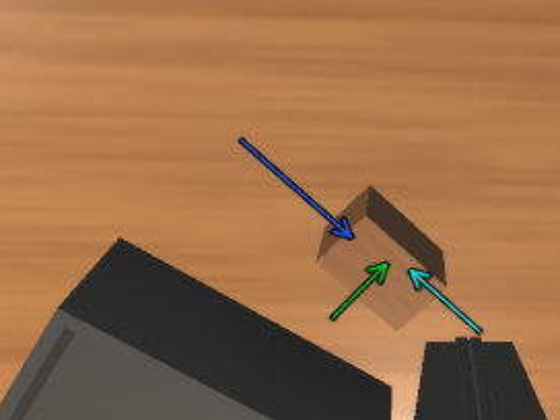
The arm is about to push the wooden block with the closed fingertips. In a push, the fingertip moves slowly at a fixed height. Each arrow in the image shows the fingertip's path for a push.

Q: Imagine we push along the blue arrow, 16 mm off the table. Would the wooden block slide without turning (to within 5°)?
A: Yes
